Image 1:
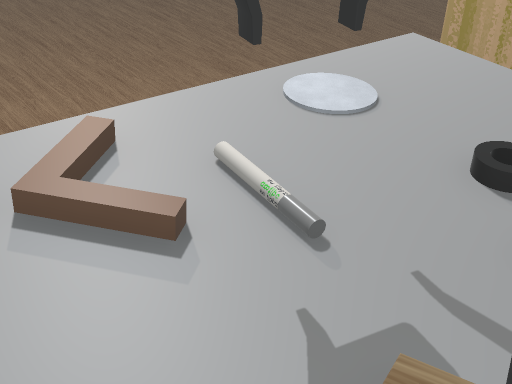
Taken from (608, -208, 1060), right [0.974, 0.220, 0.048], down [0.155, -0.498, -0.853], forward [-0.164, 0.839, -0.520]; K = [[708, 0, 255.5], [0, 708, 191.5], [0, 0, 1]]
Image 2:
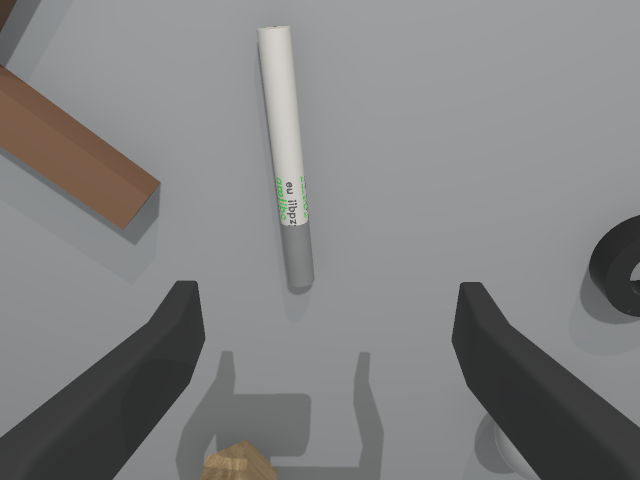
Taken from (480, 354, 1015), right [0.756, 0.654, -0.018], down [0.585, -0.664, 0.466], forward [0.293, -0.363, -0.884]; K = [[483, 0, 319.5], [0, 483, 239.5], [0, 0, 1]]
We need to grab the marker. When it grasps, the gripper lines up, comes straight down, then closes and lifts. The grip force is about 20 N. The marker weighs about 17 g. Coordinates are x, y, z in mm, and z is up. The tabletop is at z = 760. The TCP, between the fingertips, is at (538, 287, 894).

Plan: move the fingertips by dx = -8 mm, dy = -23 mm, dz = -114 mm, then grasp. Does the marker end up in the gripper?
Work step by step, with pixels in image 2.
Open fingertips: (216, 201) and (363, 202)
Their height above the table: 20 mm
Way in: clear.
Between the pads: nothing. They close 4 mm short of it.
Answer: No

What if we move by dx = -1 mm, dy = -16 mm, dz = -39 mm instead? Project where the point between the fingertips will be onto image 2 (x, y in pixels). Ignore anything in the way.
(299, 275)

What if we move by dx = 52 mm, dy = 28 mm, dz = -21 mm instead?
(488, 309)

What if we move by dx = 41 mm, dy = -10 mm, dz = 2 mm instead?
(399, 400)

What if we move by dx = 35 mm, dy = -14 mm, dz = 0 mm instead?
(379, 393)

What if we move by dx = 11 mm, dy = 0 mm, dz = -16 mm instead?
(352, 301)

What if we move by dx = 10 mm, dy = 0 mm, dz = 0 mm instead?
(352, 329)

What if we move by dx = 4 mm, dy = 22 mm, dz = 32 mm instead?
(400, 345)

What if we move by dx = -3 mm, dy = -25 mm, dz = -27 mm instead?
(277, 307)
